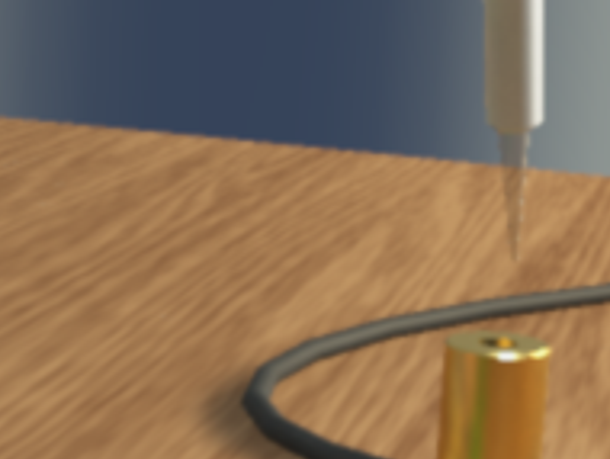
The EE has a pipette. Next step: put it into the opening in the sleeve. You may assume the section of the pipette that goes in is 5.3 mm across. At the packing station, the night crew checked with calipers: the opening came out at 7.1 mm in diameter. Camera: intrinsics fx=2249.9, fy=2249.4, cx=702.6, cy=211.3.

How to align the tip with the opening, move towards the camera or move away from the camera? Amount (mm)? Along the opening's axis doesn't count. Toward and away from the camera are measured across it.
Hard to tell from this view: somewhere between 4 mm towards and 7 mm away. A closer look or another angle would help.
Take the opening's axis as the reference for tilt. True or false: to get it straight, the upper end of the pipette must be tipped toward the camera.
False
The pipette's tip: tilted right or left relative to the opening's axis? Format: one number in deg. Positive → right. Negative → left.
4.5
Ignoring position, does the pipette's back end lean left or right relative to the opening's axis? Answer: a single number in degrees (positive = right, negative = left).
-4.5
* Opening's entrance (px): [497, 342]
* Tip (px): [514, 260]
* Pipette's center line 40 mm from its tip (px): [512, 48]
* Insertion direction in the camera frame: [-0.09, 0.98, 0.16]
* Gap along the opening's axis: 15 mm
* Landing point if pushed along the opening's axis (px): [507, 344]
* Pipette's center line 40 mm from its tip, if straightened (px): [532, 32]
